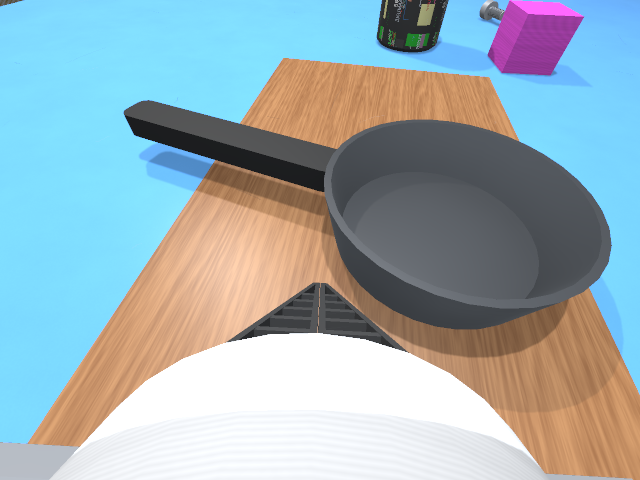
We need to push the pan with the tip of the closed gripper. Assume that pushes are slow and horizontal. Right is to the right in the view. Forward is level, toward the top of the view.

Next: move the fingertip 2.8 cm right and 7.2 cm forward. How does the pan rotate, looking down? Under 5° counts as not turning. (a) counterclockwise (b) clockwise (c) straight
b

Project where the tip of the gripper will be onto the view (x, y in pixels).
[369, 190]

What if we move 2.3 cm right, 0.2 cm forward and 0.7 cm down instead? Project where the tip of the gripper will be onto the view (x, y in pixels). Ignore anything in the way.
[372, 306]
